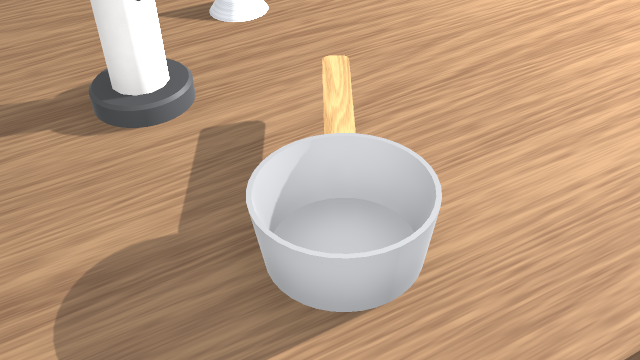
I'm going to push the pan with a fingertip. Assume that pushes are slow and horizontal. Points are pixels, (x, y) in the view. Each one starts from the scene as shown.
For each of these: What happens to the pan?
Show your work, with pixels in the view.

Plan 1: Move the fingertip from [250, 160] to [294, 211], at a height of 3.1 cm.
Center of mass: [343, 217]
Looking along the push, its line passes 2.9 cm right of the center of mass.
Pushing on the right turns it counterclockwise.
Answer: It slides, and turns counterclockwise by about 15° (seen from above).

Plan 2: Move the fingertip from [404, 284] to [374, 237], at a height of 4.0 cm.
Center of mass: [343, 217]
Looking along the push, its line passes 0.2 cm right of the center of mass.
That leaves almost no lever to turn it.
Answer: It slides along with almost no turn.

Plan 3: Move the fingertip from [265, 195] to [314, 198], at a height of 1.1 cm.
Center of mass: [343, 217]
Looking along the push, its line passes 2.9 cm left of the center of mass.
Pushing on the left turns it clockwise.
Answer: It slides, and turns clockwise by about 10° (seen from above).

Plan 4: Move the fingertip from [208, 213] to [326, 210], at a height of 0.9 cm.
Center of mass: [343, 217]
Looking along the push, its line passes 2.2 cm left of the center of mass.
Pushing on the left turns it clockwise.
Answer: It slides, and turns clockwise by about 20° (seen from above).

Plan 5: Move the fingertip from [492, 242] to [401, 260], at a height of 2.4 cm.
Center of mass: [343, 217]
Looking along the push, its line passes 4.9 cm left of the center of mass.
Pushing on the left turns it clockwise.
Answer: It slides, and turns clockwise by about 20° (seen from above).
